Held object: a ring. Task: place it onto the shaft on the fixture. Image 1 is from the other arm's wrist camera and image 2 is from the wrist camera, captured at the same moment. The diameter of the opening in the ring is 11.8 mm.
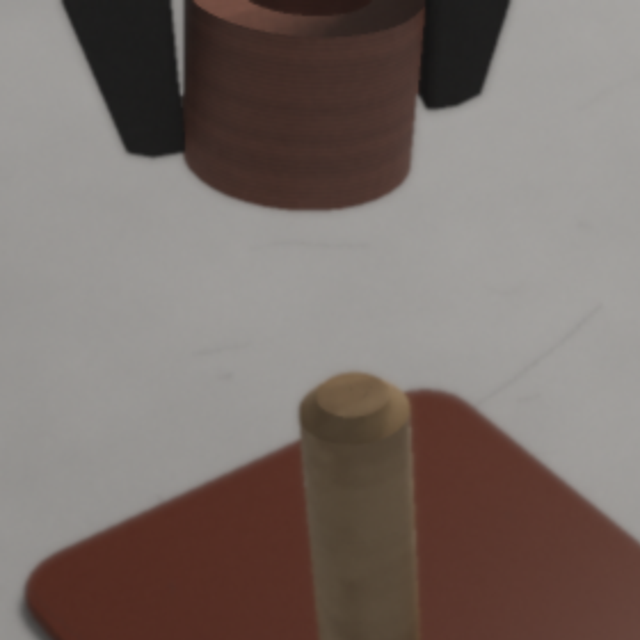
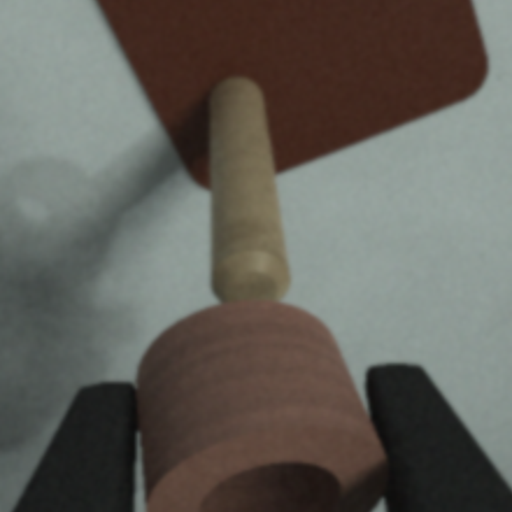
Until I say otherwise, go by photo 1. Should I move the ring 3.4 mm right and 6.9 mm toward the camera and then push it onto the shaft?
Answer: Not yet. Swing the ring's back end 7° left and 5° toward the camera, pivoting on its leading end. Then make that move, and slide it straight on.
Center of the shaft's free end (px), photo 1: (352, 394)
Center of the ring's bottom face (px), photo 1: (297, 159)
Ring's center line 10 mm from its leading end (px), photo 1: (302, 51)
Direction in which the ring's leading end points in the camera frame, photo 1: [-0.09, 0.79, 0.61]
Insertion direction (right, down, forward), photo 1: [0.02, 0.73, 0.68]
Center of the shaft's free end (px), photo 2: (251, 291)
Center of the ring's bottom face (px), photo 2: (239, 377)
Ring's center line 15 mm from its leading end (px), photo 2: (269, 499)
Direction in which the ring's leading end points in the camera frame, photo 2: [-0.16, -0.36, 0.92]
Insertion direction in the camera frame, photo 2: [-0.03, -0.42, 0.91]
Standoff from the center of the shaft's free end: 21.1 mm
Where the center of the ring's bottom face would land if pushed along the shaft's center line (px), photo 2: (232, 247)
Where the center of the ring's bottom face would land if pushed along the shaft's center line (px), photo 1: (313, 352)

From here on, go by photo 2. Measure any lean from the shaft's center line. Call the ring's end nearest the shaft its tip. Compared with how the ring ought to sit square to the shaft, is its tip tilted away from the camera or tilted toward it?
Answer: Away from the camera

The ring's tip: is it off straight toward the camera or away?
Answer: Away, by 3°.
